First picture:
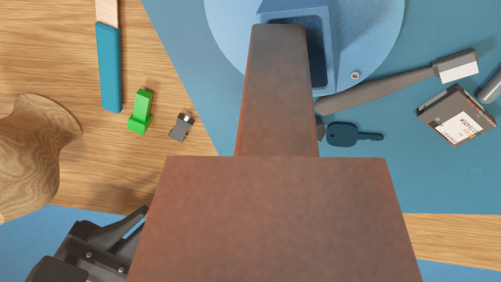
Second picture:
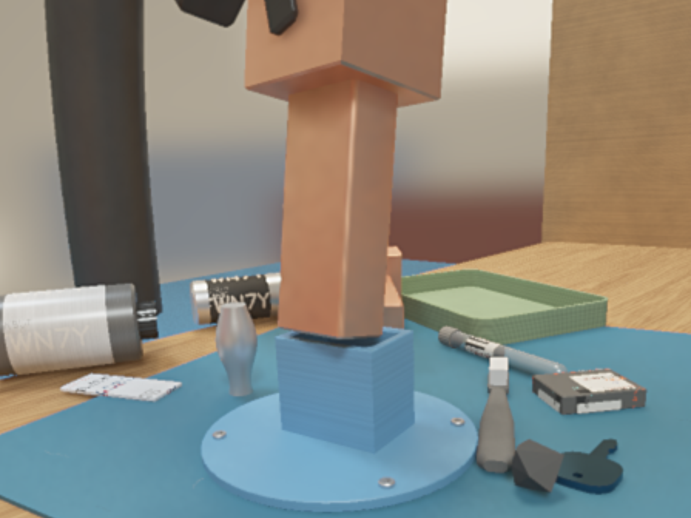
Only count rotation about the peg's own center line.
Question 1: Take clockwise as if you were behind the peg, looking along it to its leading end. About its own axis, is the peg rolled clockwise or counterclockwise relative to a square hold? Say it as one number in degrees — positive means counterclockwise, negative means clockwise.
0
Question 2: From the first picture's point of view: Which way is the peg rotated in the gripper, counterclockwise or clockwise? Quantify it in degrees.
0°
